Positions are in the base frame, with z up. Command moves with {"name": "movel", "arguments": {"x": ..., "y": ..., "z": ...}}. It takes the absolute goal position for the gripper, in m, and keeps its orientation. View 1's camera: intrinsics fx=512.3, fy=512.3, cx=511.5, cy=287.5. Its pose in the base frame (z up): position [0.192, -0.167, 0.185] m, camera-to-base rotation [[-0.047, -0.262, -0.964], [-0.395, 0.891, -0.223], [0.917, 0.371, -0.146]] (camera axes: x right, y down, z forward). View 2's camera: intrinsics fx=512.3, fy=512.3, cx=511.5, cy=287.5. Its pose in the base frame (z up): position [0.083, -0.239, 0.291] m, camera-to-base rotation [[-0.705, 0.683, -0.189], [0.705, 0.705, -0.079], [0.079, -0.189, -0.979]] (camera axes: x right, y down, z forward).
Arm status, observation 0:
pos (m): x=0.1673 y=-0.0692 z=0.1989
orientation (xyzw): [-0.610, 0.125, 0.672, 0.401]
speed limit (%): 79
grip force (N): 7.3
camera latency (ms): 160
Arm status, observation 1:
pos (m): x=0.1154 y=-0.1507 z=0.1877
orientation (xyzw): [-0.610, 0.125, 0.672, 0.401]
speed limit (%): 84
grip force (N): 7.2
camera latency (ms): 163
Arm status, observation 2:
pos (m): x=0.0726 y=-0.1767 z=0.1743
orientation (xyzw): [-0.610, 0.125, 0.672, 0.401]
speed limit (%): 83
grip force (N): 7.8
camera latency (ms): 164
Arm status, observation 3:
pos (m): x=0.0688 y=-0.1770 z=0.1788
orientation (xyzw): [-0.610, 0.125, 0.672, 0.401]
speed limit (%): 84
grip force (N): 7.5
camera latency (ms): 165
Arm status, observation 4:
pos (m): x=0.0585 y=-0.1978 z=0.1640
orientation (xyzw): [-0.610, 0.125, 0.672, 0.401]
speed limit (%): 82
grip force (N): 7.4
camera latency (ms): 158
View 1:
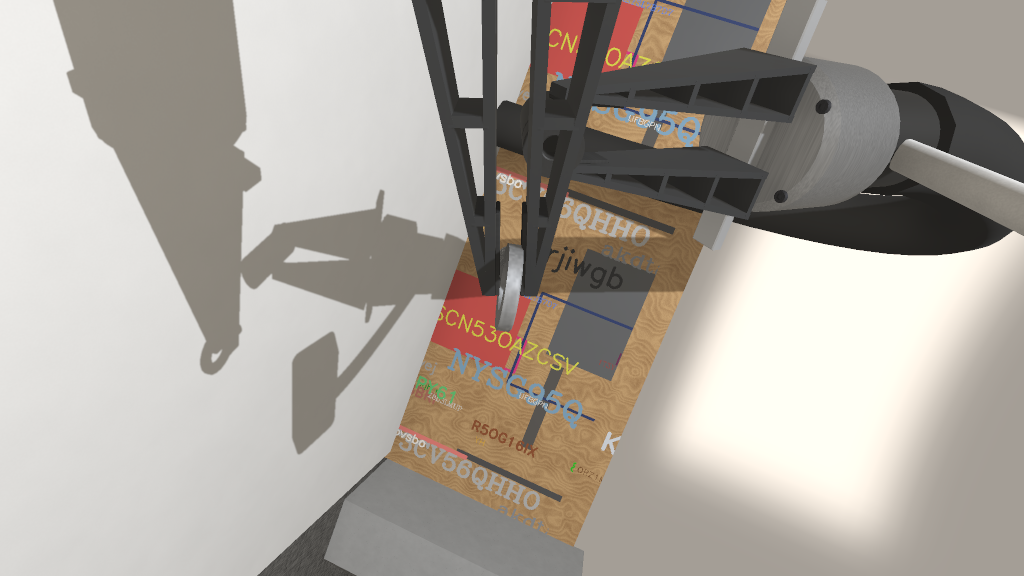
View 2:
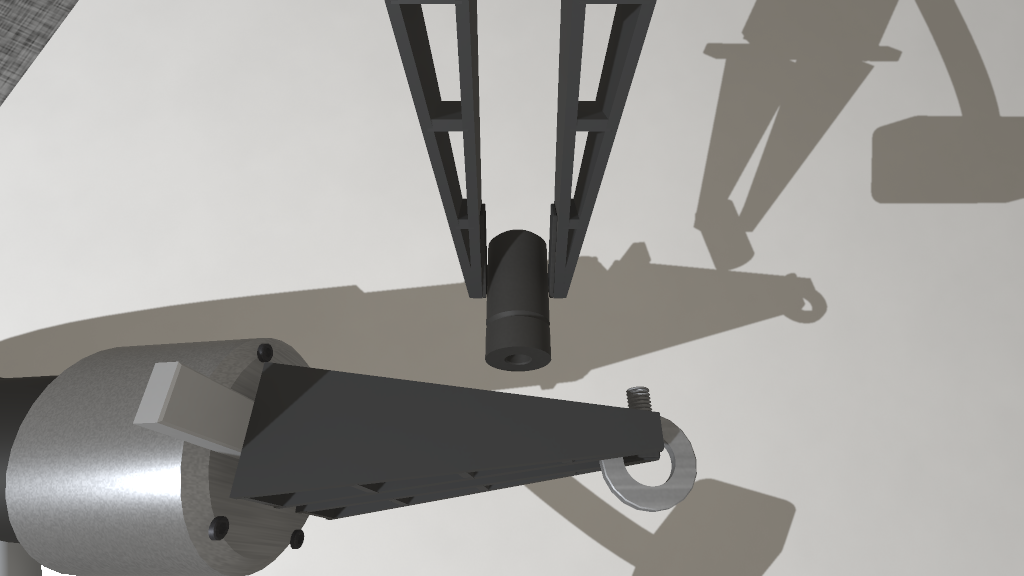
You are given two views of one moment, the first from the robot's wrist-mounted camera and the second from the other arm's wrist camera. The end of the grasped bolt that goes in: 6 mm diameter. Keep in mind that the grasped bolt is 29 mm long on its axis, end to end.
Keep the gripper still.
{"name": "movel", "arguments": {"x": 0.0585, "y": -0.1978, "z": 0.1640}}
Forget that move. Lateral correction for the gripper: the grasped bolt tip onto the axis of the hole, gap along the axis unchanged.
{"name": "movel", "arguments": {"x": 0.0790, "y": -0.2216, "z": 0.1682}}
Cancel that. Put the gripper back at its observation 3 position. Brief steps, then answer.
Now at x=0.0585 y=-0.1978 z=0.1640
Move by x=0.0103 y=0.0208 z=0.0148
x: 0.0585 + 0.0103 = 0.0688
y: -0.1978 + 0.0208 = -0.1770
z: 0.1640 + 0.0148 = 0.1788
Final answer: {"name": "movel", "arguments": {"x": 0.0688, "y": -0.1770, "z": 0.1788}}
